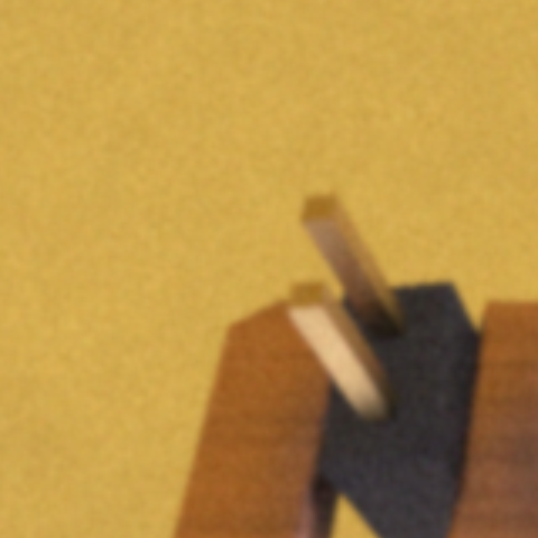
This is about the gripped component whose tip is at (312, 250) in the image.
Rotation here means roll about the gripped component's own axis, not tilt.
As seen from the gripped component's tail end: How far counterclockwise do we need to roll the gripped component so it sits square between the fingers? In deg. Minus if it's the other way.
4.5
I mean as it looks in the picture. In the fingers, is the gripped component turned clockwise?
No
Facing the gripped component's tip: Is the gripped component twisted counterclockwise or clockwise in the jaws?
Counterclockwise
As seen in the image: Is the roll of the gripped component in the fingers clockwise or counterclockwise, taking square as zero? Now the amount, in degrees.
Counterclockwise, 4.5°
